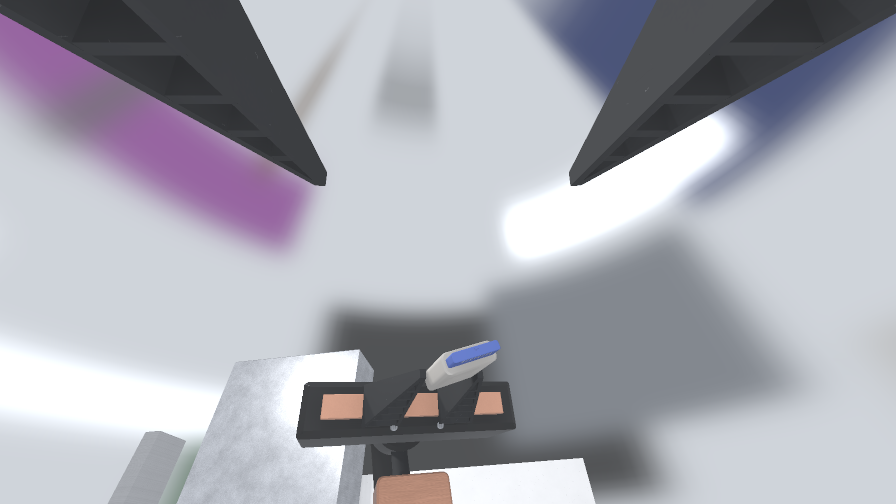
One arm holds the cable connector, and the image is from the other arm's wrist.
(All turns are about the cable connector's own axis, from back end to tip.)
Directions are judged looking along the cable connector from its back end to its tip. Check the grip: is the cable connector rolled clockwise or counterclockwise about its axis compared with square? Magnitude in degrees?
clockwise, 17°
